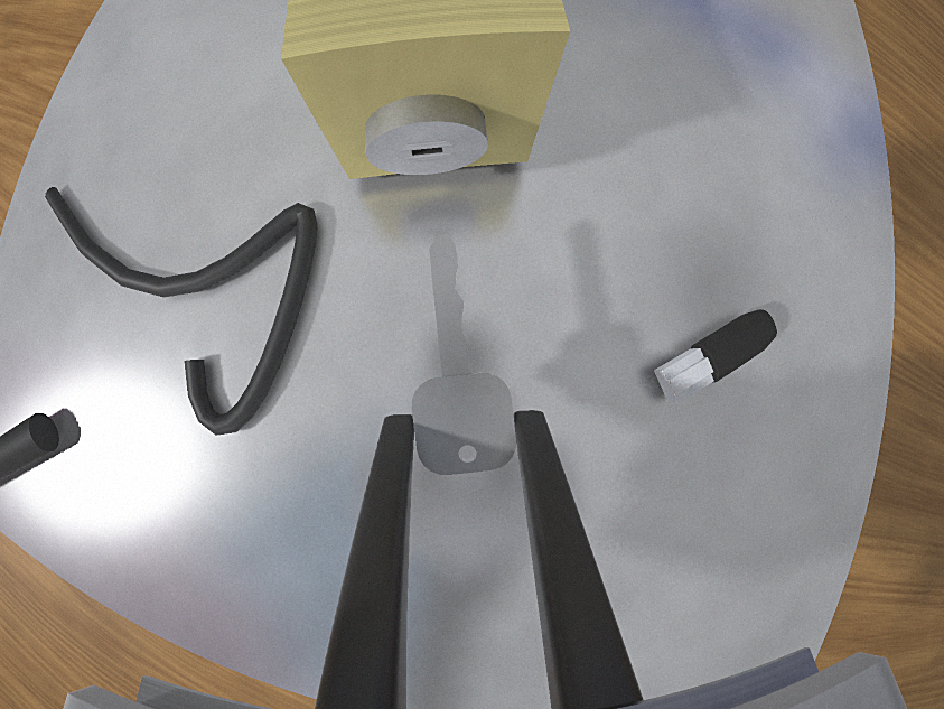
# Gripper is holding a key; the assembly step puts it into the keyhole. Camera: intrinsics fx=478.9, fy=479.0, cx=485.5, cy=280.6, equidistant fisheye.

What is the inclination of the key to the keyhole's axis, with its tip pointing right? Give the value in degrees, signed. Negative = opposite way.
0
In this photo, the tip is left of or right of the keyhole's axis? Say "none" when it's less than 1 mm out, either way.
Right
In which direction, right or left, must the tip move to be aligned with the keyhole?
Left
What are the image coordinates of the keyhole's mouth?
[427, 151]
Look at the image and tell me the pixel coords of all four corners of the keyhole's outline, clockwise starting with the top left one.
[411, 150], [442, 146], [442, 152], [412, 155]
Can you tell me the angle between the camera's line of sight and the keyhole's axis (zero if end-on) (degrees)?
65 degrees
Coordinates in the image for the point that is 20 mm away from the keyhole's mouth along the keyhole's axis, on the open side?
[433, 227]
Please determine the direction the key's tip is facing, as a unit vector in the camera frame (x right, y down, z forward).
[-0.11, -0.98, 0.16]
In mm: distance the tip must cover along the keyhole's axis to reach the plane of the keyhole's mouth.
22.0 mm
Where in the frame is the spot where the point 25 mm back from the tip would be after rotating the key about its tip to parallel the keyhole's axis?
[454, 342]
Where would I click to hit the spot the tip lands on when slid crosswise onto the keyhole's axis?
[434, 236]
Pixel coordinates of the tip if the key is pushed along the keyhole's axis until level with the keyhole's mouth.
[435, 150]
